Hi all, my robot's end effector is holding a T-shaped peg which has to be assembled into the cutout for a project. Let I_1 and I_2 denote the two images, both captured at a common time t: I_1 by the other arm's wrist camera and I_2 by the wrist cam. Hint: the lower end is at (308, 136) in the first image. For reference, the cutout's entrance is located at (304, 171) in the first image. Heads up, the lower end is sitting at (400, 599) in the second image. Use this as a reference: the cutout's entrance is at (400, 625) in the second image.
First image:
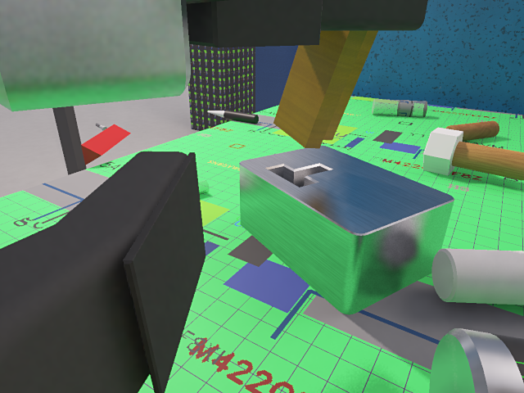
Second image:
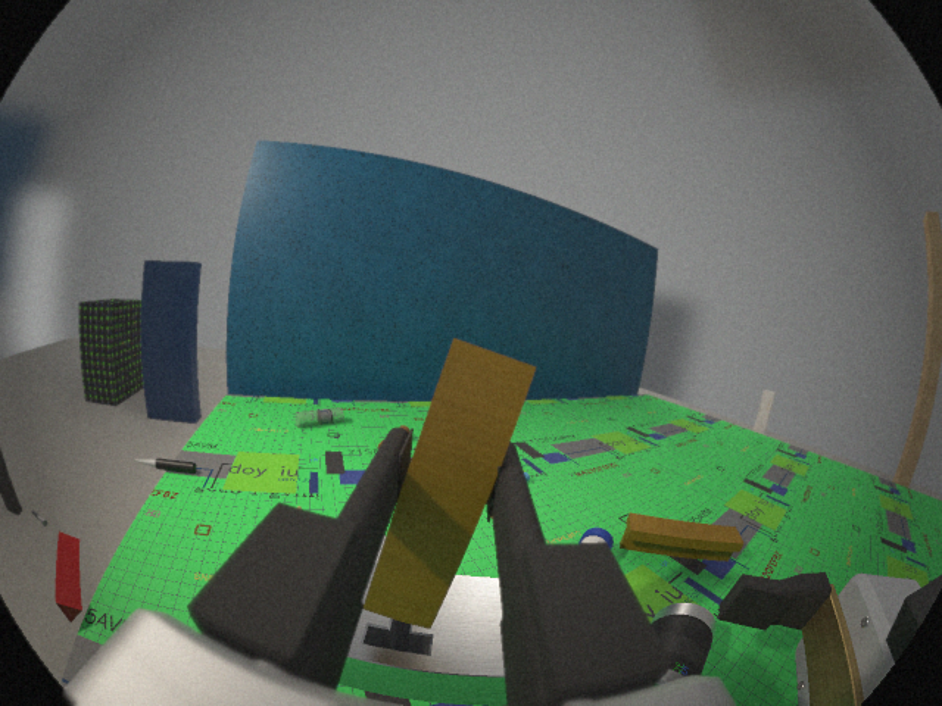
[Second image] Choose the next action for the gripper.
Tilt the T-shaped peg's back end 14 degrees left and 9 degrees to the near side, pivoting on its lower end. Move the T-shaped peg 1.6 mm to the near side. Then slide it straight in.
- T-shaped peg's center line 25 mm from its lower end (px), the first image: (326, 90)
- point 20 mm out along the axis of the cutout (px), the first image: (306, 136)
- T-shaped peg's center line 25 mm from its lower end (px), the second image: (416, 559)
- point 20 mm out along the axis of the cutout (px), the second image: (400, 602)
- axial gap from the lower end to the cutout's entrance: 19.7 mm
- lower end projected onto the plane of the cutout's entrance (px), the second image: (400, 622)
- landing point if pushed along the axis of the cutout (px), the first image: (306, 170)
